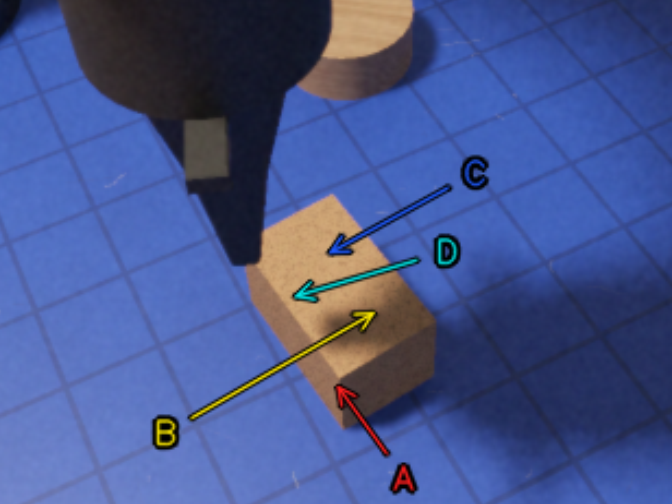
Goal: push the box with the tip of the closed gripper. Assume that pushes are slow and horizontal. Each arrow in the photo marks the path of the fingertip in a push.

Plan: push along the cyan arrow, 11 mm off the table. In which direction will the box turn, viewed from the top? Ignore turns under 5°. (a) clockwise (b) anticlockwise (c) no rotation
b
